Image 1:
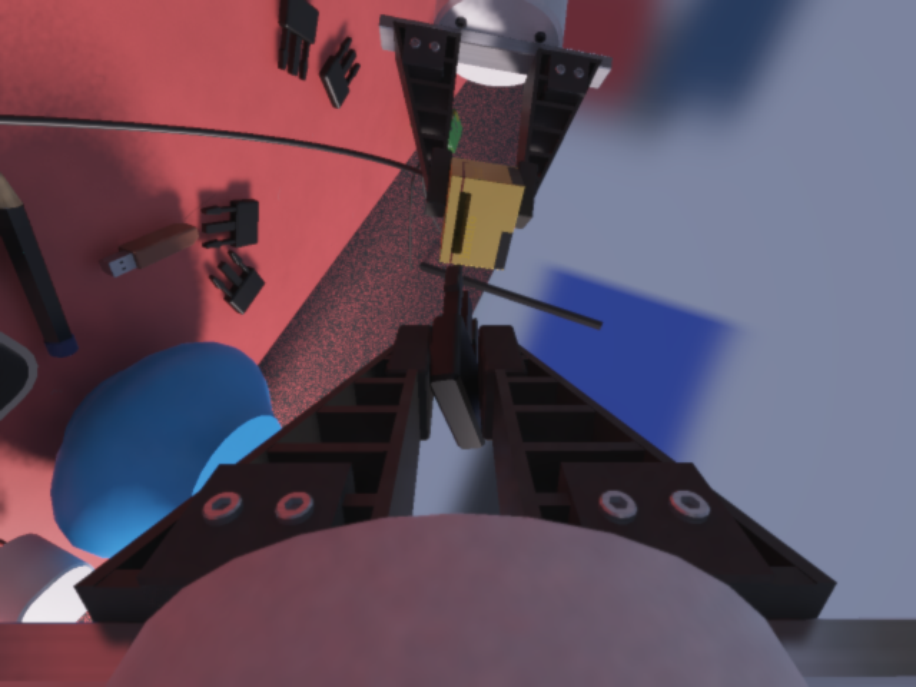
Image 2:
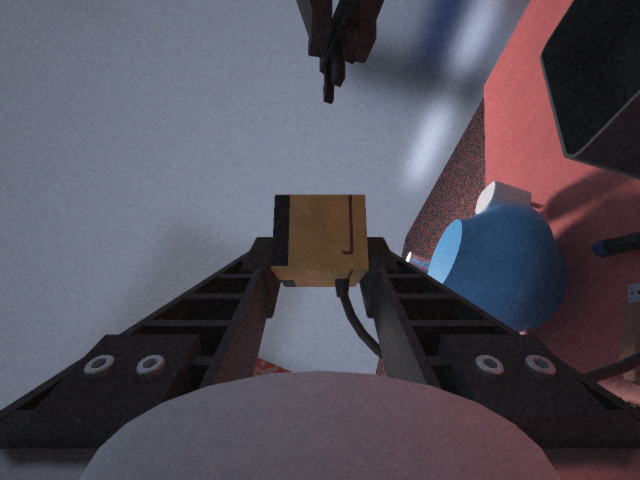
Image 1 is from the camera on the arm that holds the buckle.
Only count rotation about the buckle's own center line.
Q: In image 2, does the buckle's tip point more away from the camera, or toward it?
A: toward
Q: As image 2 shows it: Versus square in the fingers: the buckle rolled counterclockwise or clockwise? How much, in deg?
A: 14° clockwise
